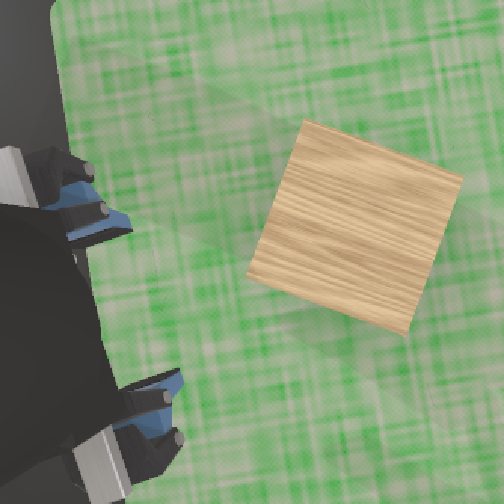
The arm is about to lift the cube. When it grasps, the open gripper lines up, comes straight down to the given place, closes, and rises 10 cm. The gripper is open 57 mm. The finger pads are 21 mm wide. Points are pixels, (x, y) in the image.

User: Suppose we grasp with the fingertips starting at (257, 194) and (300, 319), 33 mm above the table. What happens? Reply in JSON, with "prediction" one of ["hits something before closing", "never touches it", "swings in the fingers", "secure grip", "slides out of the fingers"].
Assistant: {"prediction": "slides out of the fingers"}
